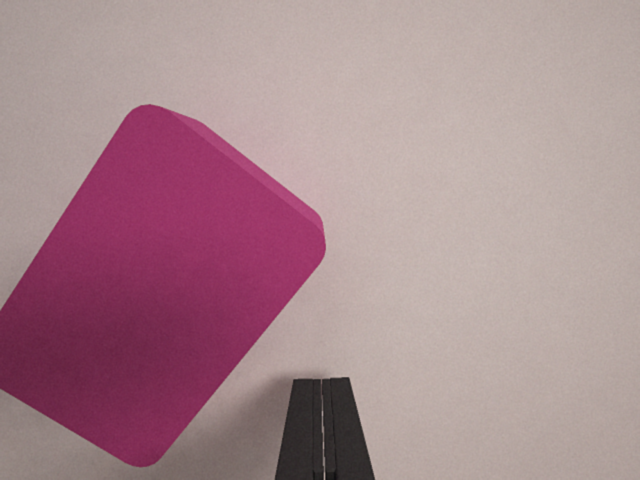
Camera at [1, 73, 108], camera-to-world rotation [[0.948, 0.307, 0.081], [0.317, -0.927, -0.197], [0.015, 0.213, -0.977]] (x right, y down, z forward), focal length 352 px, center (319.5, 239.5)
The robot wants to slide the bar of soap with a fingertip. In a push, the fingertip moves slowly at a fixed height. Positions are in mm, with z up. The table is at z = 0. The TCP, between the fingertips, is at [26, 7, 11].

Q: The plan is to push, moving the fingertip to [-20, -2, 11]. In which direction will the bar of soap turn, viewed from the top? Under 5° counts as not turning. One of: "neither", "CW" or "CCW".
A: CW

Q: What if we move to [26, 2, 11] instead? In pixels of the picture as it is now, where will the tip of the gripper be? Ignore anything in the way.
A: [317, 407]

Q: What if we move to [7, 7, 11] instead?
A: [264, 378]

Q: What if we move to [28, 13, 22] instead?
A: [337, 401]
